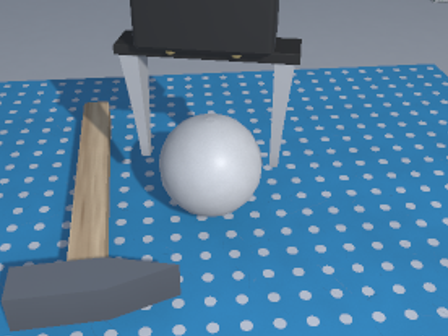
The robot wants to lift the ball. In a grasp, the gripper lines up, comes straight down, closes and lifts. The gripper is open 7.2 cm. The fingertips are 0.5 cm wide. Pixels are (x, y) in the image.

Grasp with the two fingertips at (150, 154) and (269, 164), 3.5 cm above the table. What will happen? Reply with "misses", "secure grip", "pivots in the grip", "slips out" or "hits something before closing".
secure grip
